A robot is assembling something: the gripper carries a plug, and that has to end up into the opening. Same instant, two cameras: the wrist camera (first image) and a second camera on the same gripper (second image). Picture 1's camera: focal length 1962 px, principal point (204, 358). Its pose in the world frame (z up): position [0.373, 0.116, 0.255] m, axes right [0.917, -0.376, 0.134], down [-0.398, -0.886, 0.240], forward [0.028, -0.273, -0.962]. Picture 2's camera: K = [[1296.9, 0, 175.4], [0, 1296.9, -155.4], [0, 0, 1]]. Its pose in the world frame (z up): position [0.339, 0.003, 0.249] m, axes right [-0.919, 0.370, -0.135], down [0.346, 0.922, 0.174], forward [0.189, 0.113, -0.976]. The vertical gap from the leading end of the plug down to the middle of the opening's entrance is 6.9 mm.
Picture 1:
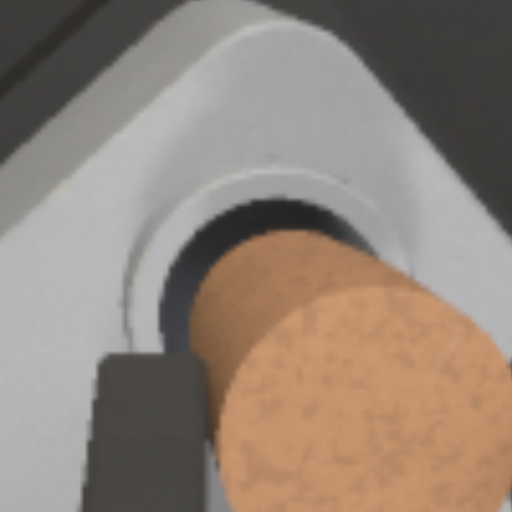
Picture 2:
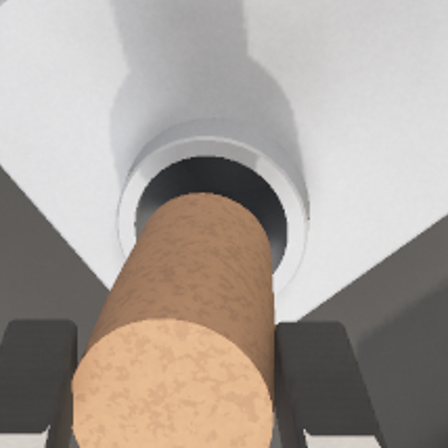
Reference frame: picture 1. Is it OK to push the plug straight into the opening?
Yes. It's lined up and straight, so push it straight in.
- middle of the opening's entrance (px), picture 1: (275, 314)
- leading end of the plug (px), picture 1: (289, 330)
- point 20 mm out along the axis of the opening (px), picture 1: (318, 370)
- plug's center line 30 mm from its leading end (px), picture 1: (362, 427)
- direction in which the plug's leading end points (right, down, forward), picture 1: [-0.13, -0.24, 0.96]
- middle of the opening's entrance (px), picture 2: (210, 228)
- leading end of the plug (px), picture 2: (204, 255)
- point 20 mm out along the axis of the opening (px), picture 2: (192, 308)
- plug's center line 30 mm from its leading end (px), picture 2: (174, 395)
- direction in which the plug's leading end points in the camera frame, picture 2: [0.13, -0.18, 0.98]
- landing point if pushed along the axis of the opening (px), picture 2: (210, 230)
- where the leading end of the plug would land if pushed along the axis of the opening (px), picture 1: (275, 312)
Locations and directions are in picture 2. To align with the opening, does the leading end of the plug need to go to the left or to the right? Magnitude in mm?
0 mm
